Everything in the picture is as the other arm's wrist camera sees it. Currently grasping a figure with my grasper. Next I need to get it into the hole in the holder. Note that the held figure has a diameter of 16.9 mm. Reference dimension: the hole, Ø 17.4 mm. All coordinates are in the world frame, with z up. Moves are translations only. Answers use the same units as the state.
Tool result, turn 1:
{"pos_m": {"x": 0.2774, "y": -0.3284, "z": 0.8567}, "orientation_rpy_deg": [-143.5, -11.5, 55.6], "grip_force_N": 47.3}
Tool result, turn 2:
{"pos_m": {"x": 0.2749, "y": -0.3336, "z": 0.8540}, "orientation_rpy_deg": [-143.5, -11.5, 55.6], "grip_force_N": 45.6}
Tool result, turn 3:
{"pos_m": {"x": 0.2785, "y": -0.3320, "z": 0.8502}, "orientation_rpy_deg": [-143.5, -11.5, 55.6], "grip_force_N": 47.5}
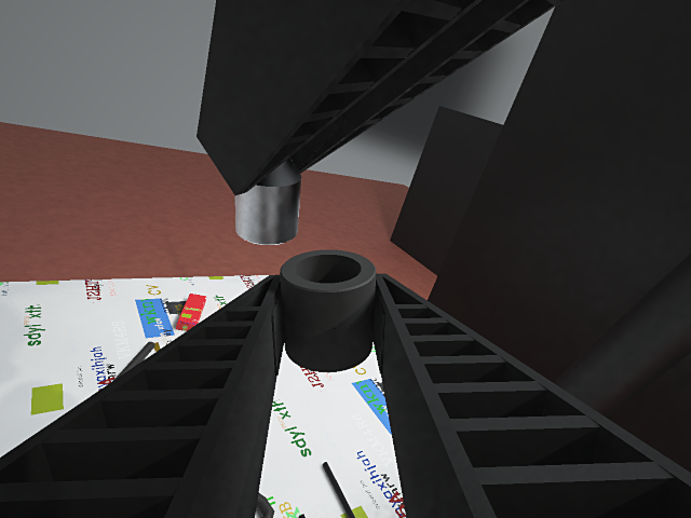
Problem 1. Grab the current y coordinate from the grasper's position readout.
-0.3320
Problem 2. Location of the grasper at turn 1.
{"x": 0.2774, "y": -0.3284, "z": 0.8567}
